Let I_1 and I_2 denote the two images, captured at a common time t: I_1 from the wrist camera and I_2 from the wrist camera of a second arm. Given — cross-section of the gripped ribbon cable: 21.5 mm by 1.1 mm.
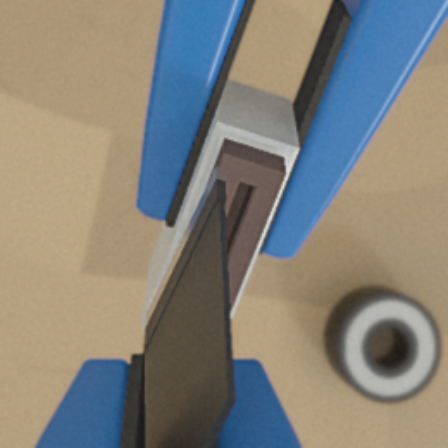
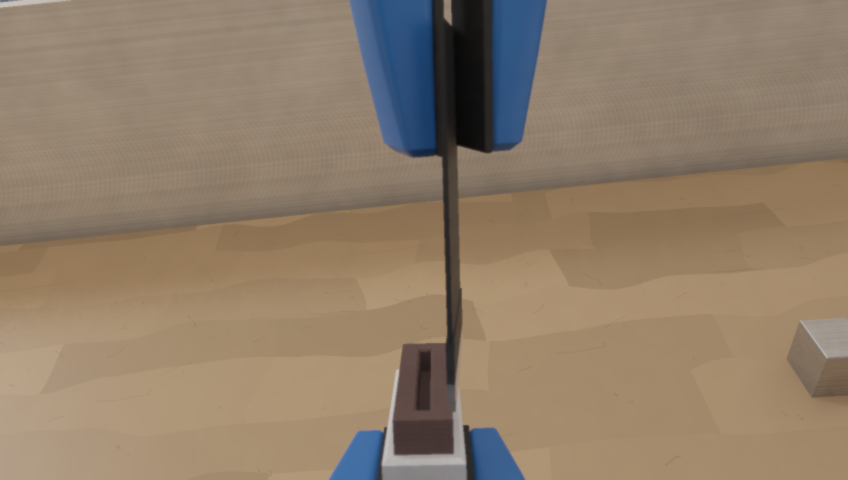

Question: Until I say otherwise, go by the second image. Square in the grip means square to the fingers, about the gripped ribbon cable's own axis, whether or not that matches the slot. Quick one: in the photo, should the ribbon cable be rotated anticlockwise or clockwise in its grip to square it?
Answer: It should be rotated anticlockwise in its grip.
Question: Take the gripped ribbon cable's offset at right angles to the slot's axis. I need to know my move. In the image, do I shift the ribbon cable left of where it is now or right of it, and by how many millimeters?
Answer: Left of it, 5 mm
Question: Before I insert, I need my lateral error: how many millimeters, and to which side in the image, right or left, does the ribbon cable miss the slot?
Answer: 5 mm, right
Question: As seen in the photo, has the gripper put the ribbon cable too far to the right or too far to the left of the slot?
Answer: It has put it too far to the right.
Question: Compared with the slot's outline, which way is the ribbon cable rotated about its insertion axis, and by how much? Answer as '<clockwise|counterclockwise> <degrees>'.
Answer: clockwise 5
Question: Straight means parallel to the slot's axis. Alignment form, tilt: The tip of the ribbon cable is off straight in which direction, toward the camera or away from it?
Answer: The tip is off straight by 4° away from the camera.
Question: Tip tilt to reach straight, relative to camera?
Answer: 4° toward the camera.
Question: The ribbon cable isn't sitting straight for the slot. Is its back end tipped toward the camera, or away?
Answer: Toward
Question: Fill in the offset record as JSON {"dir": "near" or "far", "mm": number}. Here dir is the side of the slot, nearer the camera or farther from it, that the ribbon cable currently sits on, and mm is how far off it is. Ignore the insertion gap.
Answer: {"dir": "near", "mm": 2}
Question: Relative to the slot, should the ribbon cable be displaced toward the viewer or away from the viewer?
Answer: Away from the viewer
